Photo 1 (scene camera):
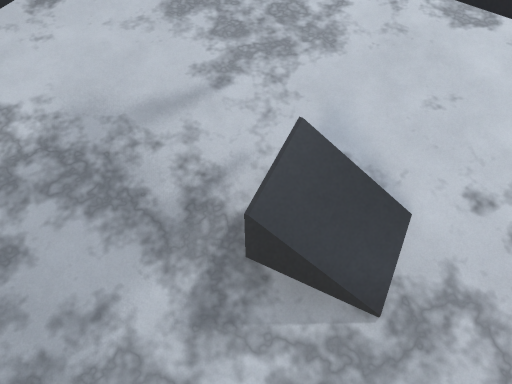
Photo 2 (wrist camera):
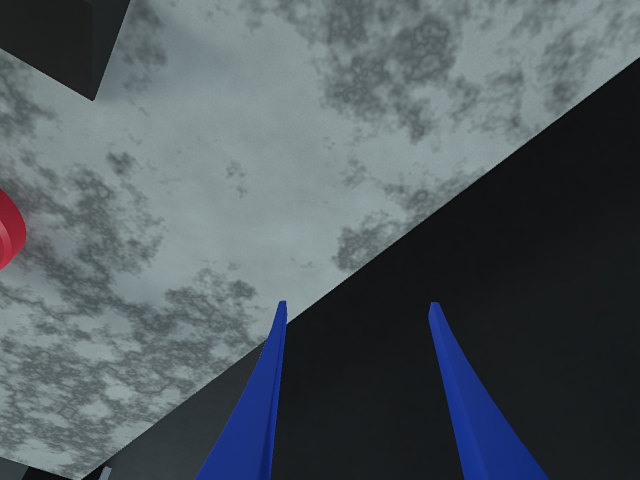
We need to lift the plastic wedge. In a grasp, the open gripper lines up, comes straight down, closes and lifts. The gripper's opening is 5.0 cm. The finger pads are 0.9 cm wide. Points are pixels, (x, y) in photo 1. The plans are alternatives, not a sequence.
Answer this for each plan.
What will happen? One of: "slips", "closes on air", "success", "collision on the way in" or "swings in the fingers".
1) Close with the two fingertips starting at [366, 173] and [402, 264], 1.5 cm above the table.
slips
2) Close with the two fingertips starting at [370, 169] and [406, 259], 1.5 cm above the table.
slips
